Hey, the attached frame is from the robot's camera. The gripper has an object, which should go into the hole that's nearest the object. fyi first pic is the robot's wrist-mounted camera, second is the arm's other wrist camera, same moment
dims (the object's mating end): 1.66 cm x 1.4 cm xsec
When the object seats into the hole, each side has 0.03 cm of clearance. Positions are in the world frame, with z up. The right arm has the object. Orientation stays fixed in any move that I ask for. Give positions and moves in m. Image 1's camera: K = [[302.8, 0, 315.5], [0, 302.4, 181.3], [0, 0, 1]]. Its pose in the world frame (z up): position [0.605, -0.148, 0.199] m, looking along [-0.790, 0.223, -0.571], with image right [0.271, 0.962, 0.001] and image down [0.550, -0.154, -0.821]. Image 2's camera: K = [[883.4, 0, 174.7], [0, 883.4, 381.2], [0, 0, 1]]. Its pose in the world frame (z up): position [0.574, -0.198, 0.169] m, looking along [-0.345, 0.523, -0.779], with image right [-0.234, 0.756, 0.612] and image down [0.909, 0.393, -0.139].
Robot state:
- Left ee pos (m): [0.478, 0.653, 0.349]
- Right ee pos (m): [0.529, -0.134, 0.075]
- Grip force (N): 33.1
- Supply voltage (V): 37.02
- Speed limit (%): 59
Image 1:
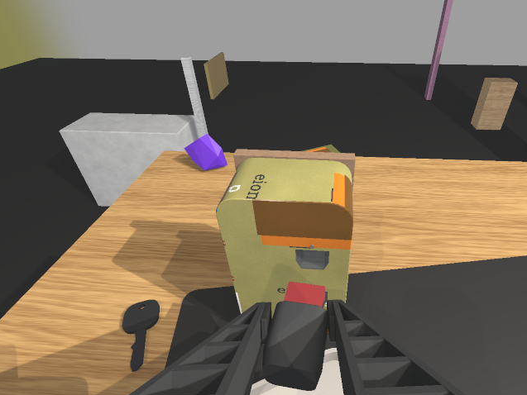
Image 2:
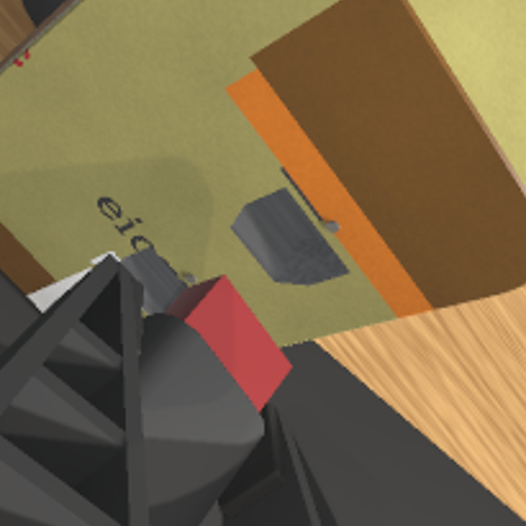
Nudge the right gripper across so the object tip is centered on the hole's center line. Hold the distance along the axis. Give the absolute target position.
[0.529, -0.133, 0.074]
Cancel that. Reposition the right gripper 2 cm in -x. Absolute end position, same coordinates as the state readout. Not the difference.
[0.509, -0.134, 0.075]
